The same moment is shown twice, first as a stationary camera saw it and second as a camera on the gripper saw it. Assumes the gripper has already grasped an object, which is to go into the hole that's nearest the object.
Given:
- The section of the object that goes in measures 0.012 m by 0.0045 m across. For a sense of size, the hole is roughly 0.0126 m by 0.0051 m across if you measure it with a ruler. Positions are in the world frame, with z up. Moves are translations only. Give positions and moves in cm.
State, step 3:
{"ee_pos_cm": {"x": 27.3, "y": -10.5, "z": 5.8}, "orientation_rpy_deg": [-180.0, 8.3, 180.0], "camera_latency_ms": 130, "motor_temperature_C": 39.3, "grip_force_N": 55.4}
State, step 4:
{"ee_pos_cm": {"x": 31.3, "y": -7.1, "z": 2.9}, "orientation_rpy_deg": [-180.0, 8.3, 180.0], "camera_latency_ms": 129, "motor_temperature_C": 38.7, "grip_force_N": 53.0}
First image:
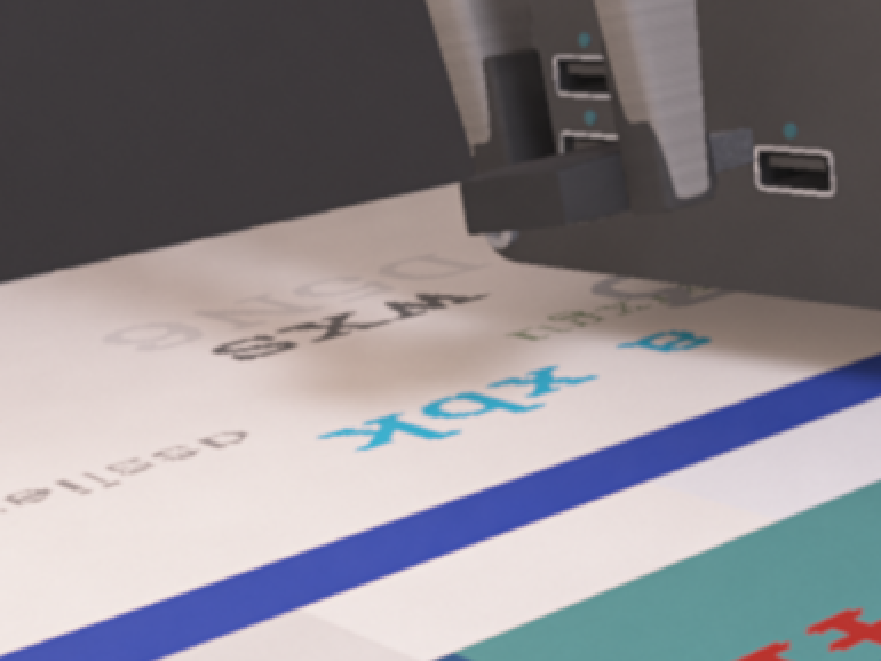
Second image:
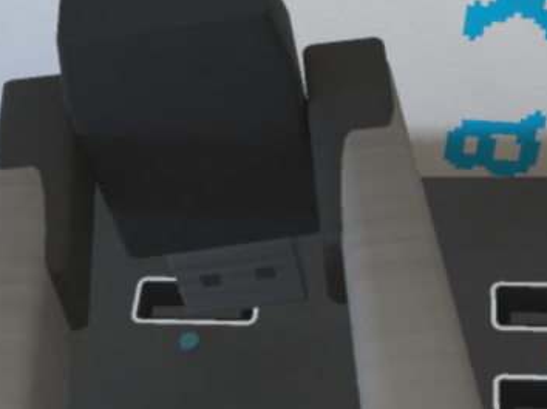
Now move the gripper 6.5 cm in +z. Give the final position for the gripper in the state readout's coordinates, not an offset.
{"x": 31.3, "y": -7.1, "z": 9.4}
